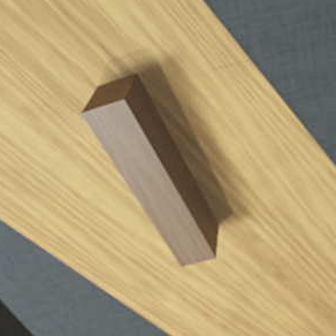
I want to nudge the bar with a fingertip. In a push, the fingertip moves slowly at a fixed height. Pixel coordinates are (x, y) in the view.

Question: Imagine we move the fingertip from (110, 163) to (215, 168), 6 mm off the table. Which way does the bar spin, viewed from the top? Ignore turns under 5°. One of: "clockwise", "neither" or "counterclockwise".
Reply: clockwise
